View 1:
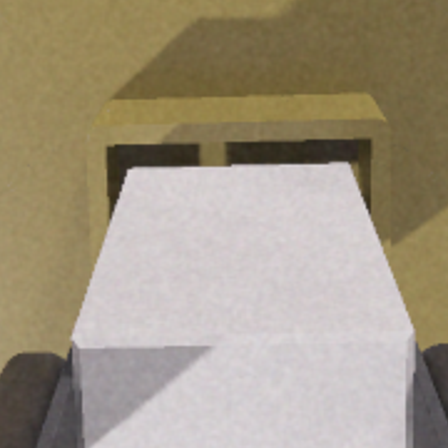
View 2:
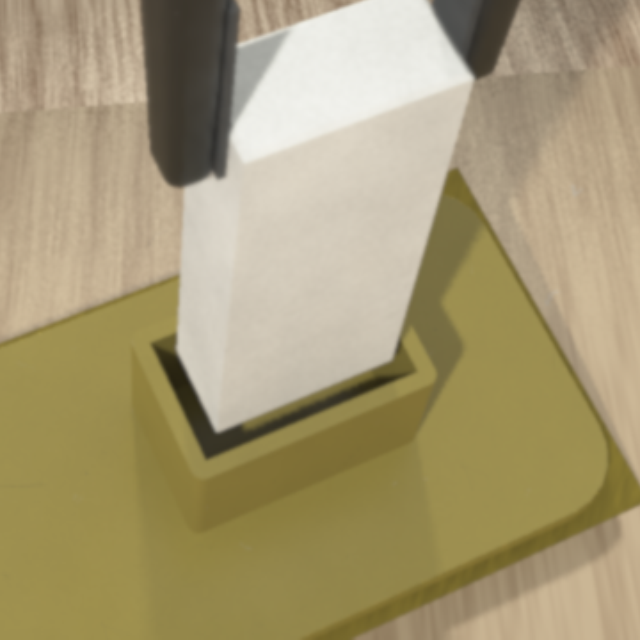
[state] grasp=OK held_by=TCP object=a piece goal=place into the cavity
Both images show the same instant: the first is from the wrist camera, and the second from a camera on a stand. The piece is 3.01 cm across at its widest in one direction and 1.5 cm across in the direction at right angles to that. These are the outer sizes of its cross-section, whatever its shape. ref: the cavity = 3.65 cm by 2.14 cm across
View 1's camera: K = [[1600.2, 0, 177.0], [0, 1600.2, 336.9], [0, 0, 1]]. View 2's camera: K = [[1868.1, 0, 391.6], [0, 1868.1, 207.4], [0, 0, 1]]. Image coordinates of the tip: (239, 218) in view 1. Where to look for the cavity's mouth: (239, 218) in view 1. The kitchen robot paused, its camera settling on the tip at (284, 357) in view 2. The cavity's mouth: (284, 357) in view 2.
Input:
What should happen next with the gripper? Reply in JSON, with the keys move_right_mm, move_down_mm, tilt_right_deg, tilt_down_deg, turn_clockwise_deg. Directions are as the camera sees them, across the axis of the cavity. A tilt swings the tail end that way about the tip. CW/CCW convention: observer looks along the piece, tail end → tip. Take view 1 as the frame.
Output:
{"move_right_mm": 0.0, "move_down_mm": 0.0, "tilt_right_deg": 0, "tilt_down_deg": 0, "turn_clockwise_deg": 0}

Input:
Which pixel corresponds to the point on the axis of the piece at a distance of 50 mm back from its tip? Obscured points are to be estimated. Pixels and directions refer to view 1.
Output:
(241, 315)

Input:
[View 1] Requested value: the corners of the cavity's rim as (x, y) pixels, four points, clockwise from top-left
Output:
(105, 145), (371, 138), (371, 289), (112, 295)

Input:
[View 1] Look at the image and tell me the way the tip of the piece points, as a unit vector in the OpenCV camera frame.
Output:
[0.03, -0.28, 0.96]

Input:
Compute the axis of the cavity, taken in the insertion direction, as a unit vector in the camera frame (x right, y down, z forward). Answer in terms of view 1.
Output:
[0.03, -0.28, 0.96]

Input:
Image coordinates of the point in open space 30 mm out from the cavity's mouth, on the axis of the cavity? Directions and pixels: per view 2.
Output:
(299, 271)

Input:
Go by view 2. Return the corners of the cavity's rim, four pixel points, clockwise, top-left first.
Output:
(149, 342), (358, 260), (418, 371), (205, 460)

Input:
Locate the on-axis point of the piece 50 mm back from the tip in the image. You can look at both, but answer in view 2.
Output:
(310, 203)

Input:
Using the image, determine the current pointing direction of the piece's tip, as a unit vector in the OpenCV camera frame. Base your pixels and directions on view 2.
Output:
[-0.12, 0.48, 0.87]

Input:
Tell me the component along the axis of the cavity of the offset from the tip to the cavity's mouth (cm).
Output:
0.02 cm

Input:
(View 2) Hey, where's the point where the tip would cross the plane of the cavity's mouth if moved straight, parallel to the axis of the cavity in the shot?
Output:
(284, 357)

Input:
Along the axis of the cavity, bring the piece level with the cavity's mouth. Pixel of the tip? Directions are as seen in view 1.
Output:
(239, 218)

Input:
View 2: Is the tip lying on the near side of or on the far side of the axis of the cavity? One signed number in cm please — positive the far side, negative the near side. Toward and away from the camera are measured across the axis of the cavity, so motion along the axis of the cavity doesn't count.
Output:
0.00

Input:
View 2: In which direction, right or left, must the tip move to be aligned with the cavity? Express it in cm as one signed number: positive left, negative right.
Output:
0.00
